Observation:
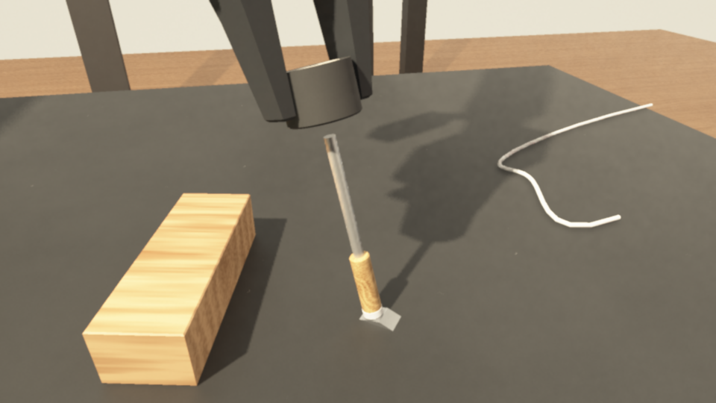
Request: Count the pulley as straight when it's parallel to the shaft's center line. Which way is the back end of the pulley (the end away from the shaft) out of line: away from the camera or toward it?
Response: Away from the camera

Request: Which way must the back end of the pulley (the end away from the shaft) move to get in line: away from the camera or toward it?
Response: Toward it
